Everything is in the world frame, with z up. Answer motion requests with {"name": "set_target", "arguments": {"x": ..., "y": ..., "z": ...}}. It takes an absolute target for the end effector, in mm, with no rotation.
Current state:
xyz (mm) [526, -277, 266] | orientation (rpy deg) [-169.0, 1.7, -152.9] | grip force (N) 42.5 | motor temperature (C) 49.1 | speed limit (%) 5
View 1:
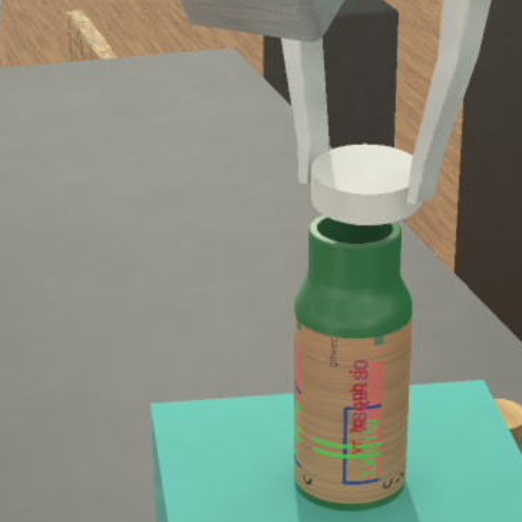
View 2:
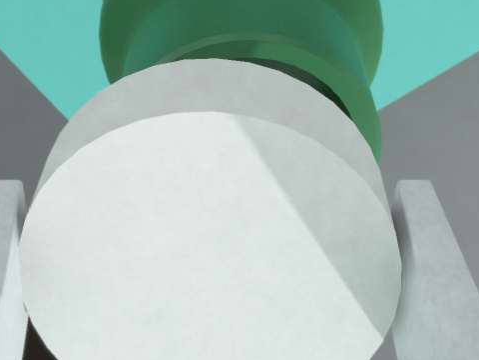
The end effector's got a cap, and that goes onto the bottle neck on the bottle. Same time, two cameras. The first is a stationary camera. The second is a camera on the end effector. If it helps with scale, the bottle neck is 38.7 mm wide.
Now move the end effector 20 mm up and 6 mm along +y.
{"name": "set_target", "arguments": {"x": 526, "y": -271, "z": 286}}
